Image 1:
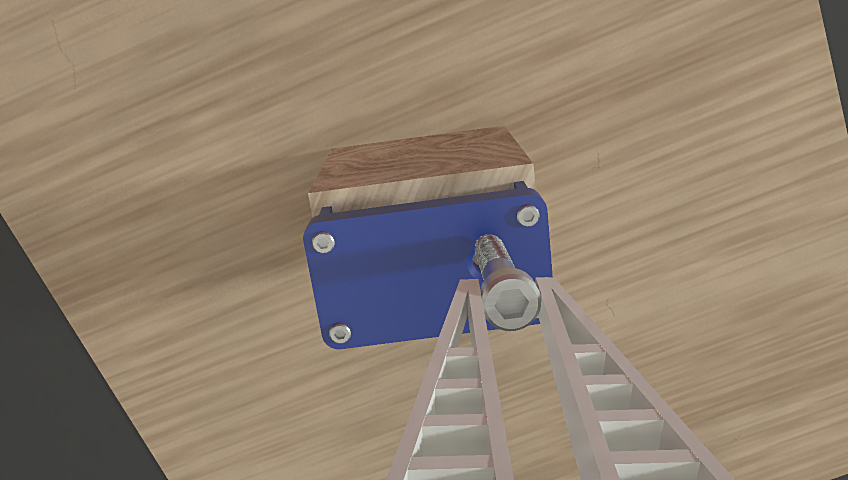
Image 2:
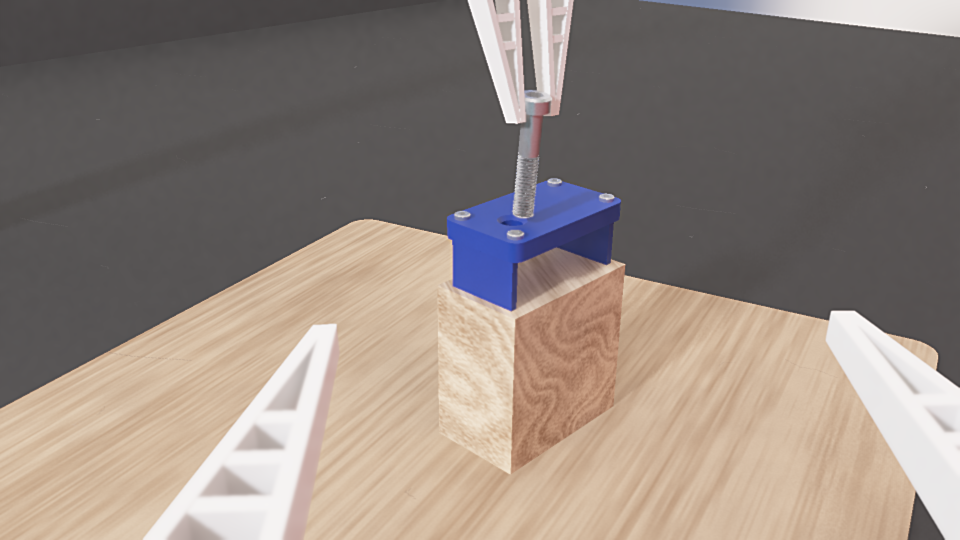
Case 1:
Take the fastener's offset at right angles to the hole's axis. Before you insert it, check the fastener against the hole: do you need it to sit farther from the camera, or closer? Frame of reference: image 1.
Farther
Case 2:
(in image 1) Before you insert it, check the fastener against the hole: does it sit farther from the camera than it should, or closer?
Closer
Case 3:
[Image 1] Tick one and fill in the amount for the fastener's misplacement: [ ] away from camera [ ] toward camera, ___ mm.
Toward camera, 5.4 mm
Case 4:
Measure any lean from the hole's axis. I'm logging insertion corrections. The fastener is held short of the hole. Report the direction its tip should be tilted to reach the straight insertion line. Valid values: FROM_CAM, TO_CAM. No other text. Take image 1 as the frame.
TO_CAM
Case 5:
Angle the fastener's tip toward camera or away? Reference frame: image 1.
toward
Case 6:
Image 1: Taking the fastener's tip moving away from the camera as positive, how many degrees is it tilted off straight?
5°
